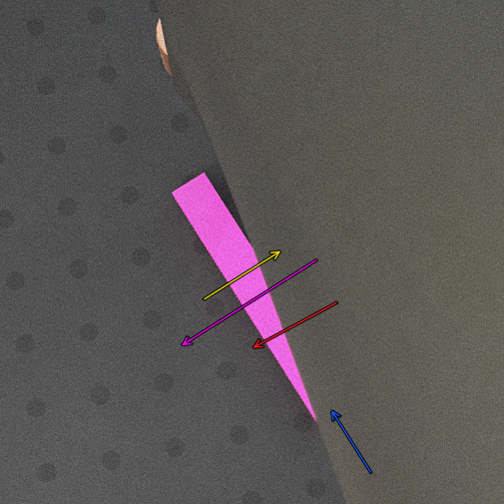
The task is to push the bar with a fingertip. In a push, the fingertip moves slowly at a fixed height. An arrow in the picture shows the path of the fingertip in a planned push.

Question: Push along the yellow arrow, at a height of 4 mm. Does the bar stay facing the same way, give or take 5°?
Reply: No
